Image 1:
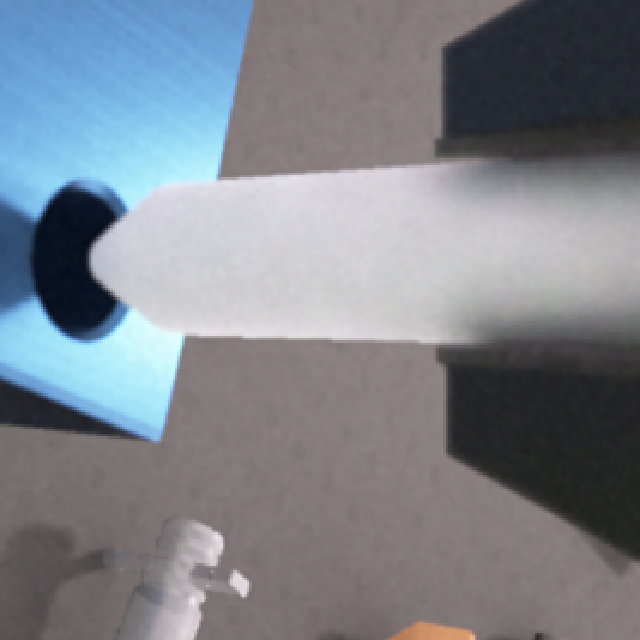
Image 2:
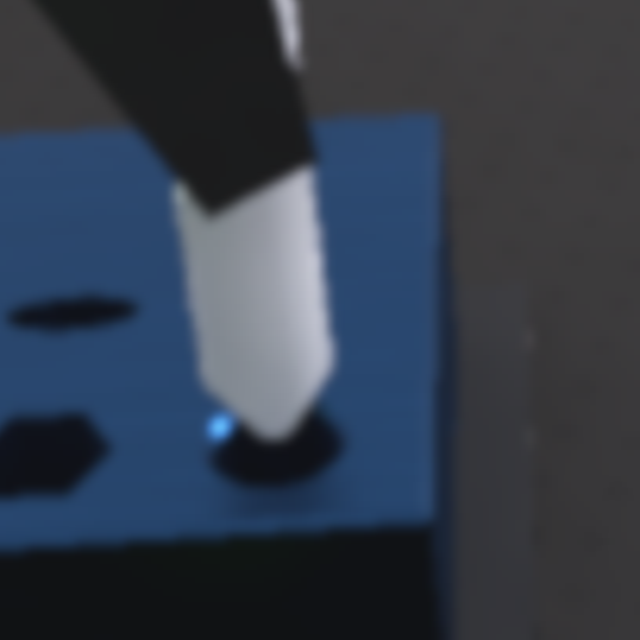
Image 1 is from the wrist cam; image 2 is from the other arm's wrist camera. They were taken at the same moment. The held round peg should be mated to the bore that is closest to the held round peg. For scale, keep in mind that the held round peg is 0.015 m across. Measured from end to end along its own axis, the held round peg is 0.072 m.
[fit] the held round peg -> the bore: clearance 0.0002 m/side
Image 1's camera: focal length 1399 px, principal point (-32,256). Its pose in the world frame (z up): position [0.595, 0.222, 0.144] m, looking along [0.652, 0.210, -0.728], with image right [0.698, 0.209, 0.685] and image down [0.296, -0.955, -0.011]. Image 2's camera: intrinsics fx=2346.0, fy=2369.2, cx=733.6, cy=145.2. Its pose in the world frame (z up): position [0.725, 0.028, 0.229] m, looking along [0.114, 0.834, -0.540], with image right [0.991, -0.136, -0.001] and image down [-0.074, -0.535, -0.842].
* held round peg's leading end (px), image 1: (105,260)
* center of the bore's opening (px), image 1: (88,260)
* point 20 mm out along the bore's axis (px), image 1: (245,258)
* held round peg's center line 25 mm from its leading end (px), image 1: (313,255)
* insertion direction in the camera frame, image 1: [-0.69, 0.01, 0.73]
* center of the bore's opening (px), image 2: (276,440)
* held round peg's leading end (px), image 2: (274,425)
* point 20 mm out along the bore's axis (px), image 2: (258,307)
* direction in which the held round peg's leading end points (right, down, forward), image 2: [0.00, 0.85, 0.53]
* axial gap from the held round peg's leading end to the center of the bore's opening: 2 mm
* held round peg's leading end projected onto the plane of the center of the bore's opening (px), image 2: (276,440)
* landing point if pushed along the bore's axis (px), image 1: (88,260)
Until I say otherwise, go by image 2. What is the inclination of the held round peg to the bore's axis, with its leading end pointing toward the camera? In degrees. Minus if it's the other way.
1
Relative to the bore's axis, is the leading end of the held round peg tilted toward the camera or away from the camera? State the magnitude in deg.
toward, 1°
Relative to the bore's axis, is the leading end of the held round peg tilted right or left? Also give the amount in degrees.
0°
